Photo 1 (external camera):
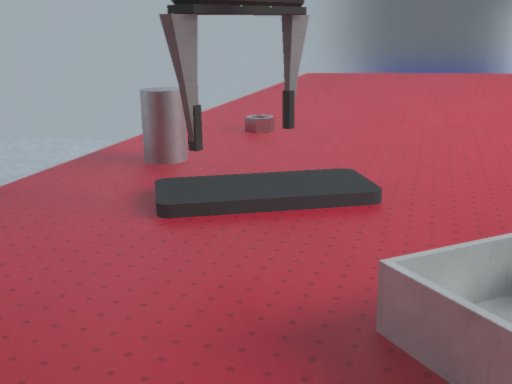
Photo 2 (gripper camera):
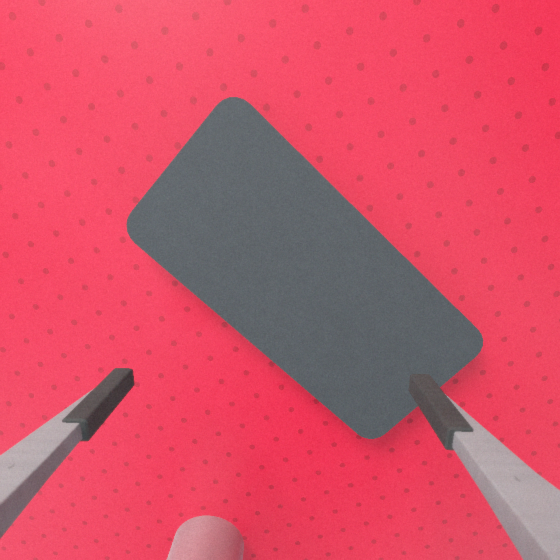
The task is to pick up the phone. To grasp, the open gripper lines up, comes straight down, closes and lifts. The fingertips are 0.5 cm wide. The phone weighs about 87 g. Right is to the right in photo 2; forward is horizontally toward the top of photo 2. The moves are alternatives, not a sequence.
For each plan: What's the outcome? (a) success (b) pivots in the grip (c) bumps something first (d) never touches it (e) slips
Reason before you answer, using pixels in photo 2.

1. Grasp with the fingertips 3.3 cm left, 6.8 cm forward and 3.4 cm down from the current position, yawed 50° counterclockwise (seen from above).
Open fingertips: (128, 284) and (273, 93)
Their height above the table: 0.4 cm
Way in: clear.
The fingers overlap it by 0.5 cm from their tips.
Width at the pads: 7.4 cm
Once gripped, the pads press on it head-on.
Weight: about 87 g
Center of mass: (309, 284), 6.3 cm horizontally from the middle of where it's gripped
The pads can hold that.
Answer: a

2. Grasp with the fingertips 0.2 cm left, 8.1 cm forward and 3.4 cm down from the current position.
Open fingertips: (144, 161) and (392, 163)
Their height above the table: 0.5 cm
Way in: clear.
The fingers overlap it by 0.5 cm from their tips.
They meet a corner or a slope.
That's too steep for friction to hold.
Answer: e

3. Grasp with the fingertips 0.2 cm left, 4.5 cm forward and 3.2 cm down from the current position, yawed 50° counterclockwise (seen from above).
Open fingertips: (197, 333) and (349, 154)
Their height above the table: 0.6 cm
Way in: clear.
The fingers overlap it by 0.4 cm from their tips.
Width at the pads: 7.4 cm
Once gripped, the pads press on it head-on.
Weight: about 87 g
Center of mass: (309, 284), 2.5 cm horizontally from the middle of where it's gripped
The pads can hold that.
Answer: a

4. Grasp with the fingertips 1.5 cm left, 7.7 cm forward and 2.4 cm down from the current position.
Open fingertips: (104, 169) and (366, 172)
Their height above the table: 1.4 cm
Way in: clear.
Between the pads: nothing. They close 0.5 cm short of it.
Answer: d

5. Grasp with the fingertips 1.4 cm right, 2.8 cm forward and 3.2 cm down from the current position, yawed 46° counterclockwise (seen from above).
Open fingertips: (226, 361) and (392, 202)
Their height above the table: 0.7 cm
Way in: clear.
The fingers overlap it by 0.3 cm from their tips.
Width at the pads: 7.4 cm
Once gripped, the pads press on it head-on.
Weight: about 87 g
Center of mass: (309, 284), 0.3 cm horizontally from the middle of where it's gripped
The pads can hold that.
Answer: a

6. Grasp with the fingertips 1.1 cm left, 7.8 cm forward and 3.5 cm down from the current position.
Open fingertips: (126, 170) and (369, 172)
Their height above the table: 0.3 cm
Way in: clear.
The fingers overlap it by 0.6 cm from their tips.
They meet a corner or a slope.
That's too steep for friction to hold.
Answer: e

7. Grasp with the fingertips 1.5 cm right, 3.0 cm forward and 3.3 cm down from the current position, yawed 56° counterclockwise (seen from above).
Open fingertips: (242, 368) and (378, 185)
Their height above the table: 0.5 cm
Way in: clear.
The fingers overlap it by 0.4 cm from their tips.
Width at the pads: 7.5 cm
Once gripped, the pads press on it about 10° from head-on.
Weight: about 87 g
Center of mass: (309, 284), 0.3 cm horizontally from the middle of where it's gripped
The pads can hold that.
Answer: a

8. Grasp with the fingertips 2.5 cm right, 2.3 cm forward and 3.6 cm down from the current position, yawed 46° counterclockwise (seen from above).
Open fingertips: (249, 366) and (413, 214)
Their height above the table: 0.2 cm
Way in: clear.
The fingers overlap it by 0.7 cm from their tips.
Width at the pads: 7.4 cm
Once gripped, the pads press on it head-on.
Weight: about 87 g
Center of mass: (309, 284), 1.0 cm horizontally from the middle of where it's gripped
The pads can hold that.
Answer: a
